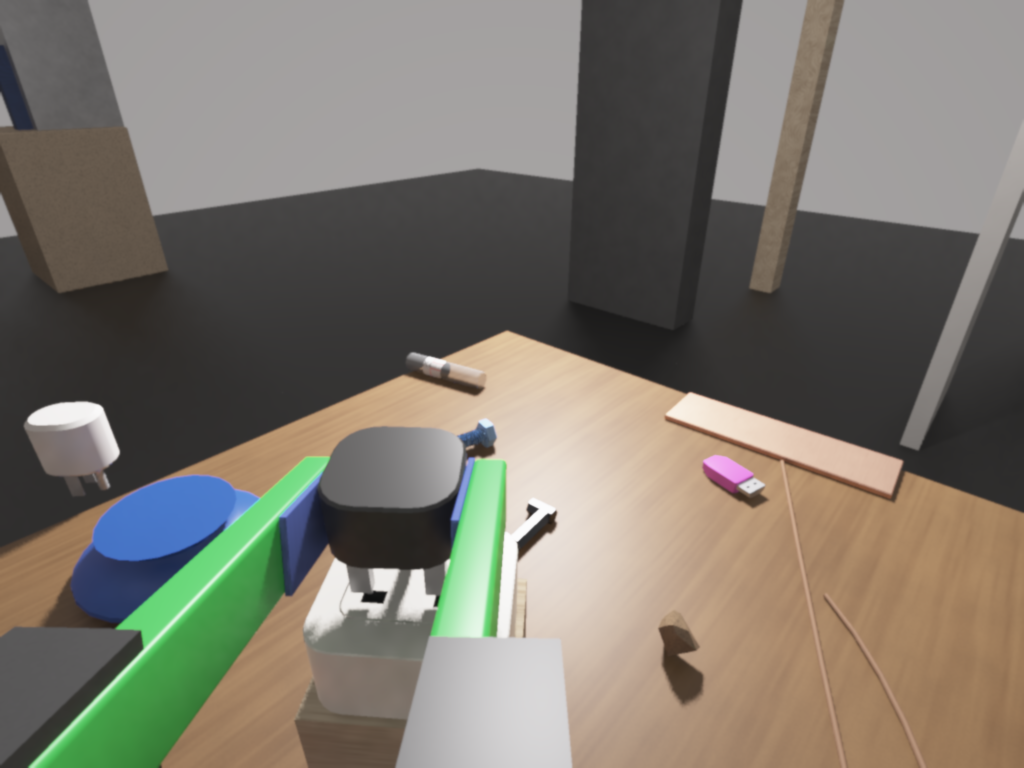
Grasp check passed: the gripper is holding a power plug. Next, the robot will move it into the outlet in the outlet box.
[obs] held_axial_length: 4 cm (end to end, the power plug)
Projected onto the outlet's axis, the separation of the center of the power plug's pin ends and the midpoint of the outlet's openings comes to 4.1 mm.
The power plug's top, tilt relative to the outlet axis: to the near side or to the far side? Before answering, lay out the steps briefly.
Lower end at (406, 564)
30 mm back along its center line: (398, 491)
If it were straight, that would be at (397, 488)
The difference has a component of 3.2 px to the near side
At about 2.16 px/mm, that's 3.2 / 2.16 = 1.5 mm
Its top leans asin(1.5 / 30) = 3° that way, so its lower end points to the far side
So: Near side
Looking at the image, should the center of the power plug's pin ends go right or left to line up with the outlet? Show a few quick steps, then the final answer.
Lower end at (406, 564), outlet at (417, 574)
Gap along the axis ≈ 4.1 mm
Pushed straight in, it lands at (407, 574)
Its miss has a component of 9.8 px left
Scale that way ≈ 3.25 px/mm
Offset = 9.8 / 3.25 = 3.0 mm
So: Right
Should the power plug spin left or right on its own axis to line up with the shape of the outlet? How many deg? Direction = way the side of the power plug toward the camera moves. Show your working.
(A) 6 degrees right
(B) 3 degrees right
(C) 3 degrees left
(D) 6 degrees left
Across its lower end, its midline runs from (360, 563) to (451, 566)
Matched to the outlet, that would run from (361, 561) to (451, 568)
So it's rolled about 3° right
So: C
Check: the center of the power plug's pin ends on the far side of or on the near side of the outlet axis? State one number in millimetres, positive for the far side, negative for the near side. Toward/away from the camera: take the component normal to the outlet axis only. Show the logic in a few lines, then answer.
Lower end at (406, 564), outlet at (417, 574)
Gap along the axis ≈ 4.1 mm
Pushed straight in, it lands at (407, 574)
Its miss has a component of 2.1 px to the far side
Scale that way ≈ 2.37 px/mm
Offset = 2.1 / 2.37 = 0.9 mm
So: 0.9
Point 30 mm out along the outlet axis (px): (409, 499)
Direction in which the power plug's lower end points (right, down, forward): [-0.02, 0.86, 0.51]
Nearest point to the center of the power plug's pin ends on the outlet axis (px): (416, 565)
